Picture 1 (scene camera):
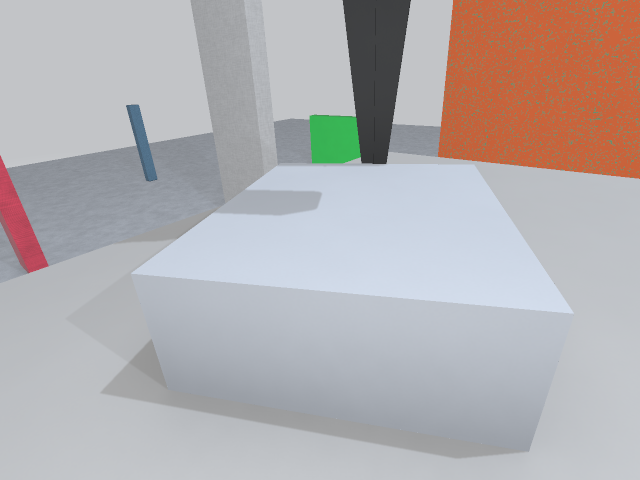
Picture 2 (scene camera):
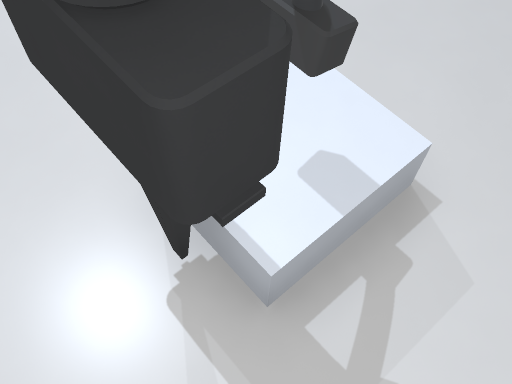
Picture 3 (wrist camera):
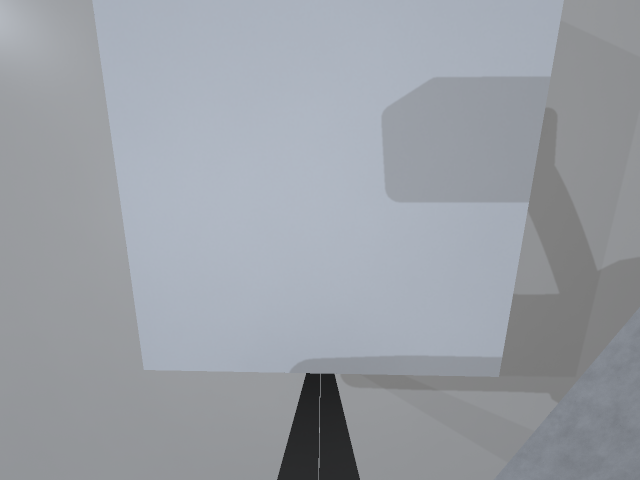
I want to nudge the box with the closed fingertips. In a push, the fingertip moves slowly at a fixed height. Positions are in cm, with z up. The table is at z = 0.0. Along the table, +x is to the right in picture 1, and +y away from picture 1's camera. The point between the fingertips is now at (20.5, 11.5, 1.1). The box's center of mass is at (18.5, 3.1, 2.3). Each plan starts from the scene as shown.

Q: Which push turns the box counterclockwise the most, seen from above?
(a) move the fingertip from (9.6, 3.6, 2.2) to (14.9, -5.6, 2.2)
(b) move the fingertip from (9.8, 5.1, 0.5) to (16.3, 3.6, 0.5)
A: (a)
